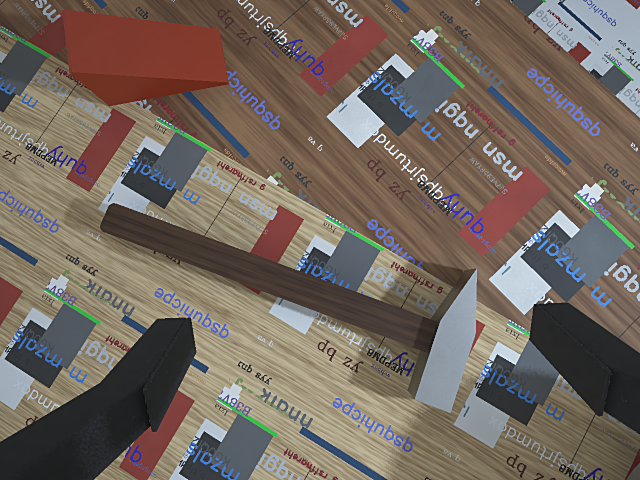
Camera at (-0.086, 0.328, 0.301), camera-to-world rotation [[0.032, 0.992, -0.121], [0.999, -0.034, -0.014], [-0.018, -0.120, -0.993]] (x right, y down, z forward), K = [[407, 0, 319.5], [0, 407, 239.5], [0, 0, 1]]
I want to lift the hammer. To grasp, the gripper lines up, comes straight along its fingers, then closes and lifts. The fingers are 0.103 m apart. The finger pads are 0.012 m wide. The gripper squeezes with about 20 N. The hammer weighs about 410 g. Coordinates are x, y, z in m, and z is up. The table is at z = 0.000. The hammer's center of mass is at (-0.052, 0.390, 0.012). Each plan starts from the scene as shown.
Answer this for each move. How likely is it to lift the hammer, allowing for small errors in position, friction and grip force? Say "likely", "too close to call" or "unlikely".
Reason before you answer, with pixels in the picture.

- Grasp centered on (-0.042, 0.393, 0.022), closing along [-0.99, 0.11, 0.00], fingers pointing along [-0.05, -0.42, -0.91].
Open fingertips: (424, 434) and (431, 276)
Their height above the table: 0.022 m
Way in: clear.
The fingers overlap it by 0.005 m from their tips.
They meet a corner or a slope.
That's too steep for friction to hold.
Answer: unlikely

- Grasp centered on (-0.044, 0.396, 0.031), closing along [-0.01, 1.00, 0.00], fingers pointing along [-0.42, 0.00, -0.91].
Open fingertips: (354, 355) and (514, 349)
Their height above the table: 0.031 m
Way in: clear.
Between the pads: nothing. They close 0.004 m short of it.
Answer: unlikely
